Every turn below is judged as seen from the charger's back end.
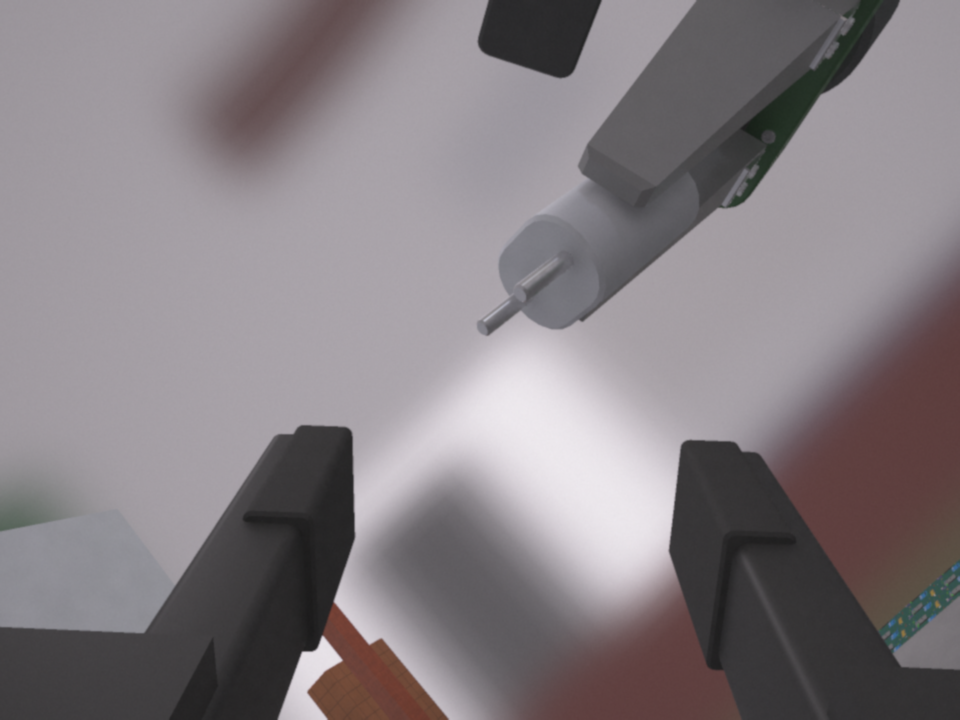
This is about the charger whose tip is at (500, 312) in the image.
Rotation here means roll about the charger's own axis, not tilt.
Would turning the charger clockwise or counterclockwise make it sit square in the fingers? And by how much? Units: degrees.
clockwise, 18 deg

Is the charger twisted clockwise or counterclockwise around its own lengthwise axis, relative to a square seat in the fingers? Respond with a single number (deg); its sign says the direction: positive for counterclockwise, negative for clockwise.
+18
